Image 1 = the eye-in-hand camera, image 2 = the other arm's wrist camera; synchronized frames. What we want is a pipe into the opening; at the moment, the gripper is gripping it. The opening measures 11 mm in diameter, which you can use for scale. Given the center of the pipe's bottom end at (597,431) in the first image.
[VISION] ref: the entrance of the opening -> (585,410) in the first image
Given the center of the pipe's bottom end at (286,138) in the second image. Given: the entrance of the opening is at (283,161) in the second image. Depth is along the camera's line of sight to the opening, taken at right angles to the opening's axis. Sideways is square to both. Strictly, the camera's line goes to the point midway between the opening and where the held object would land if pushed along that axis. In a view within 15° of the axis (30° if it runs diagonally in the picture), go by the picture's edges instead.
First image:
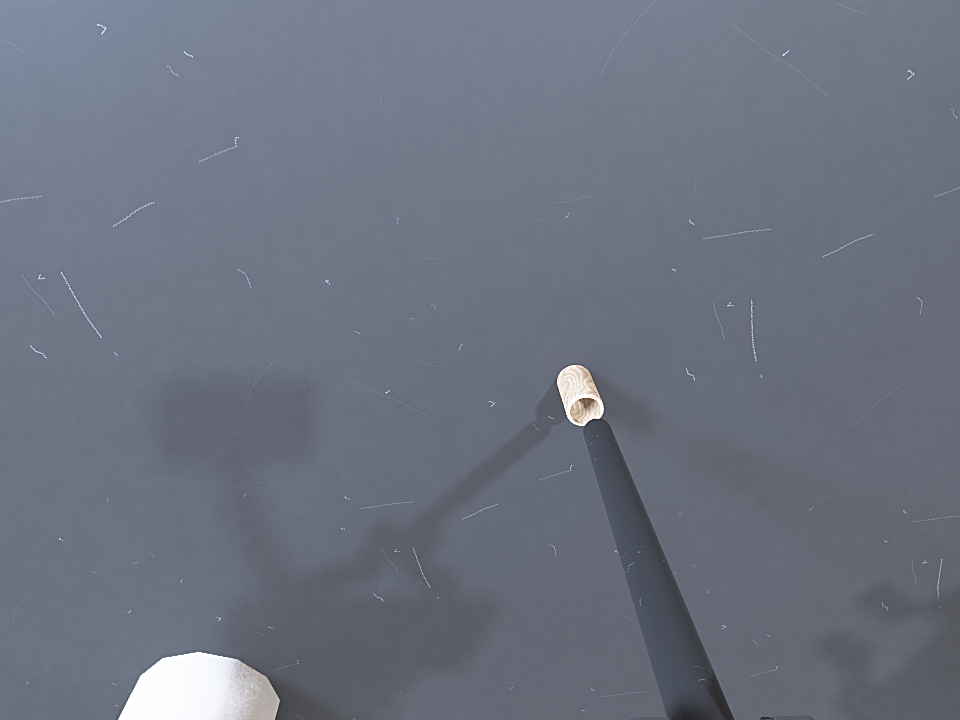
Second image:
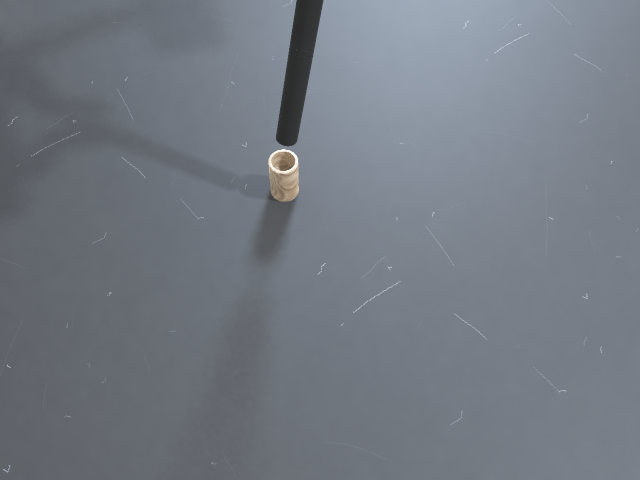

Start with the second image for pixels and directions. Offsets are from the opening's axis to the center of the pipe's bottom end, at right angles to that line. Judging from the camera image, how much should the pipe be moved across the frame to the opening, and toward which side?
1.9 mm toward the left

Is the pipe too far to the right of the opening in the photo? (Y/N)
Y

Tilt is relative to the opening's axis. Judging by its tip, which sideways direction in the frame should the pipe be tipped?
Right

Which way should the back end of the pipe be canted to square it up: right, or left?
It should be canted left.

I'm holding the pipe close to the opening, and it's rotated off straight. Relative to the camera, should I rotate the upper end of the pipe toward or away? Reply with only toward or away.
toward

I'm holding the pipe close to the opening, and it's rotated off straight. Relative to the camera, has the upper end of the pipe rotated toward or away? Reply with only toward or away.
away
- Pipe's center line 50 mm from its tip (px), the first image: (623,505)
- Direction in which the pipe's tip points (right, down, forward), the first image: [0.06, -0.28, 0.96]
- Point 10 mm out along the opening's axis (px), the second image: (282,147)
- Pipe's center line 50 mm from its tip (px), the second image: (303,41)
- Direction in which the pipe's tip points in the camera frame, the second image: [-0.17, 0.61, 0.78]
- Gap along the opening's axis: 16.4 mm
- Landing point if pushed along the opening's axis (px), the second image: (287,161)
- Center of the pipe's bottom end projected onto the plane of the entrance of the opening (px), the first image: (587,406)
